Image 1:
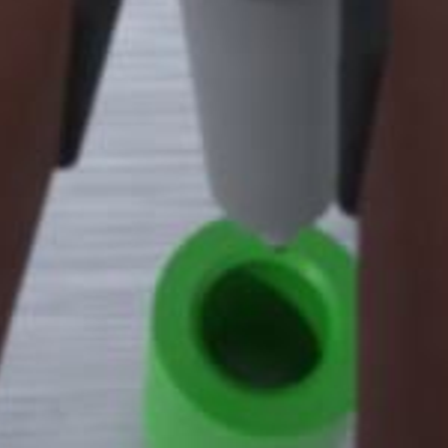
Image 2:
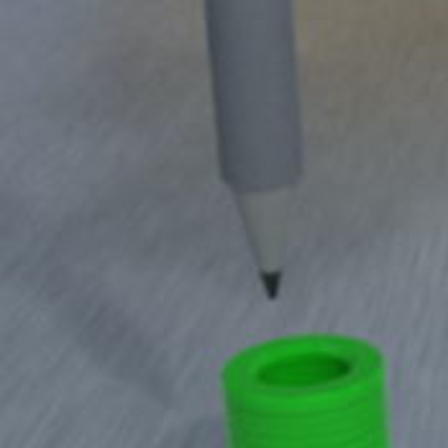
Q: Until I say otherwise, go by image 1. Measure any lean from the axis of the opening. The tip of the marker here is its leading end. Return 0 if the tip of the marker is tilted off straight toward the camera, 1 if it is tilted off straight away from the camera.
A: 1
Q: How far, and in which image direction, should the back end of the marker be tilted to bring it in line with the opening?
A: 6° to the right
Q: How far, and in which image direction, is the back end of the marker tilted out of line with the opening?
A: 6° to the left
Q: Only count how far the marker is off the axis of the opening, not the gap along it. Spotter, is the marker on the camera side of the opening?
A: No
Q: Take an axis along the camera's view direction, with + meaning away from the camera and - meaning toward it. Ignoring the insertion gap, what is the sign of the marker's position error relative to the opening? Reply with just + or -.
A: +
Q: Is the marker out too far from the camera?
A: Yes
